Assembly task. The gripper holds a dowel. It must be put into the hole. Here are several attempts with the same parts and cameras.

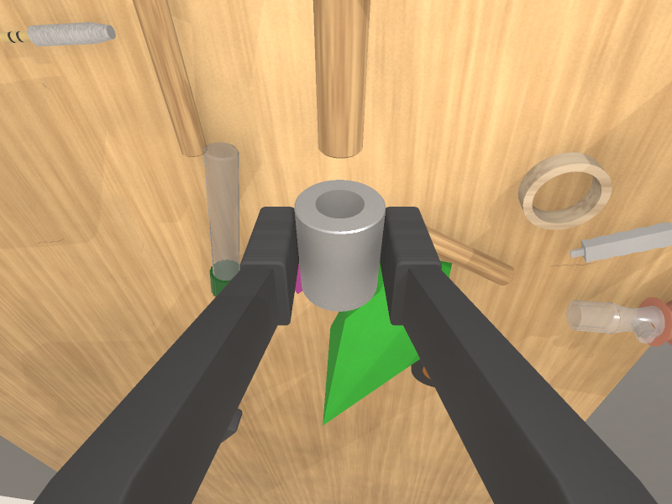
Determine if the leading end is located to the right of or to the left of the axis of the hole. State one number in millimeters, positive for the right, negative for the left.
0.0
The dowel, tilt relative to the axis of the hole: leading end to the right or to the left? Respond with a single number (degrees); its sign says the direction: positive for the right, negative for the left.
0
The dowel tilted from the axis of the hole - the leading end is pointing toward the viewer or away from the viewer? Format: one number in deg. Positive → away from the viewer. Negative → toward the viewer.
0
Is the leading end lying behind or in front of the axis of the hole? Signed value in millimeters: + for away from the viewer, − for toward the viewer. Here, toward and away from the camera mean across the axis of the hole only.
0.0

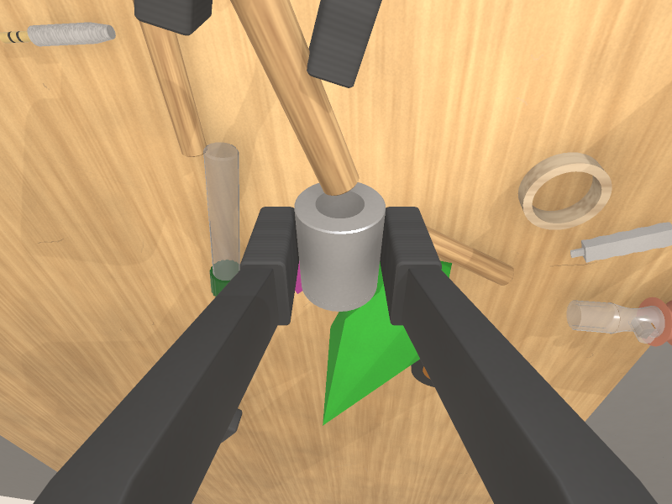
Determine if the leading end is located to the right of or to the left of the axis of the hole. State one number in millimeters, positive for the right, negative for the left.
0.3
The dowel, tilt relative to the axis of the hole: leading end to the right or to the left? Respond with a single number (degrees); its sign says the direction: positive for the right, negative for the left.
21
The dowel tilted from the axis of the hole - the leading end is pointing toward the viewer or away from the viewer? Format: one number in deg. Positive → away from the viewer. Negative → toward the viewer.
1
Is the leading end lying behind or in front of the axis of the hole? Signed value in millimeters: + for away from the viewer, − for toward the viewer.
5.6

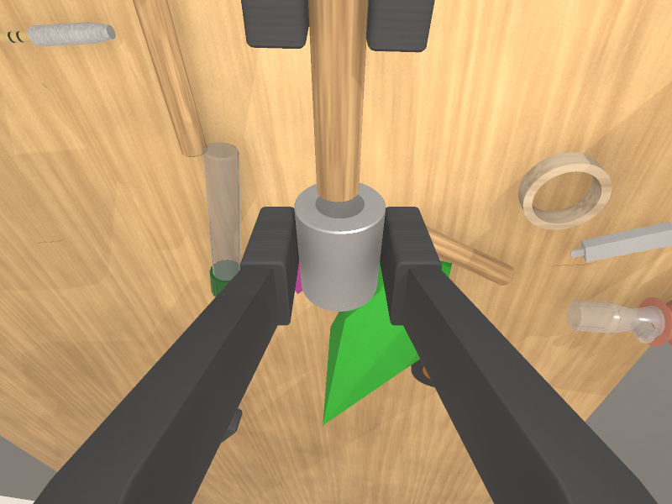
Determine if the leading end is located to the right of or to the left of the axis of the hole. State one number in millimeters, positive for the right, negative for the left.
-0.6
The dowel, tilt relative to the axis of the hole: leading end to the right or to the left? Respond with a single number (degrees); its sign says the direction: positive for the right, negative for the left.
0
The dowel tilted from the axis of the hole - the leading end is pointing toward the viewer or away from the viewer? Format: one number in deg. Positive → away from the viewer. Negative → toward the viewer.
2
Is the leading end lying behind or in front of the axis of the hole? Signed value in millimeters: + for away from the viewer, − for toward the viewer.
-2.6

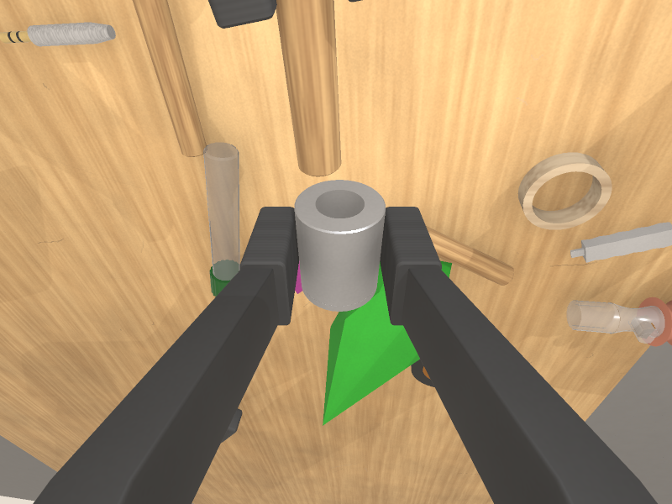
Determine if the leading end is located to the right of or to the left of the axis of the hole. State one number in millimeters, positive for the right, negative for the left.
-4.9
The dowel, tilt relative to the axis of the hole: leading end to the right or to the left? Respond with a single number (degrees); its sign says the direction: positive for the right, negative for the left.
3
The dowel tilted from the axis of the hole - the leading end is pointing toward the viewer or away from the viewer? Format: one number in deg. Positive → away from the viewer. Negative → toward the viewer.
3
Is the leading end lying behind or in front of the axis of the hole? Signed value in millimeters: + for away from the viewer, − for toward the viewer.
-0.1

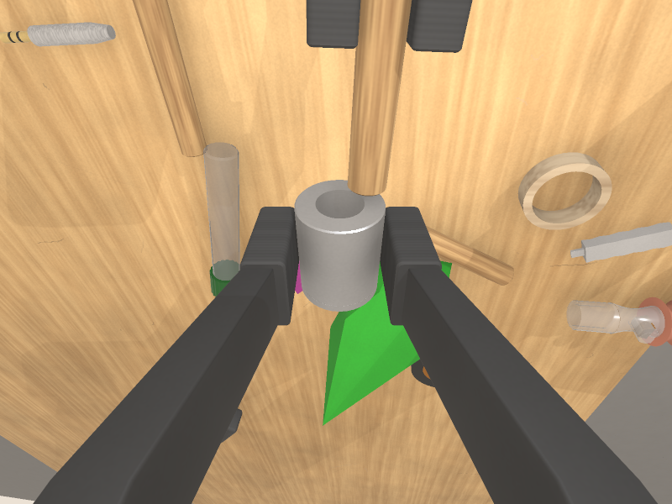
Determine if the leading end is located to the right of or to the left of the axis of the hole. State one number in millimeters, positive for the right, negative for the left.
6.9
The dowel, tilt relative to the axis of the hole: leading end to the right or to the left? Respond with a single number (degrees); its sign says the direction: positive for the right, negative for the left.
-2
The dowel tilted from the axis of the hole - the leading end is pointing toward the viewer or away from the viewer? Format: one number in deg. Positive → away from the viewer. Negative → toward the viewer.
-4
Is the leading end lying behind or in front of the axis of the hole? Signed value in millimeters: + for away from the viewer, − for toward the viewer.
4.7

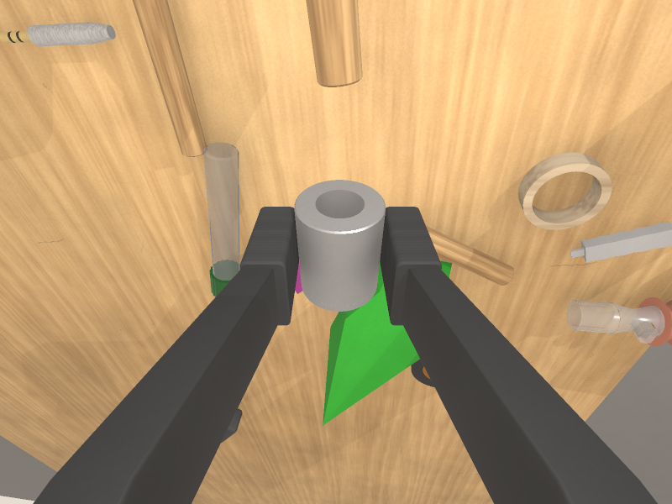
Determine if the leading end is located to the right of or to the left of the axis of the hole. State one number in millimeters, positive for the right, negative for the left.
-0.2
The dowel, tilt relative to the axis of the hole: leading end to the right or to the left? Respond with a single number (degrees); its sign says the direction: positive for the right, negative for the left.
7
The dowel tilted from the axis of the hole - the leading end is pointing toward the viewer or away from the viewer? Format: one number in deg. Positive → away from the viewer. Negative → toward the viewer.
-4
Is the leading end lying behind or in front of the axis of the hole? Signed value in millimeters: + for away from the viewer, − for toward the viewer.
8.4
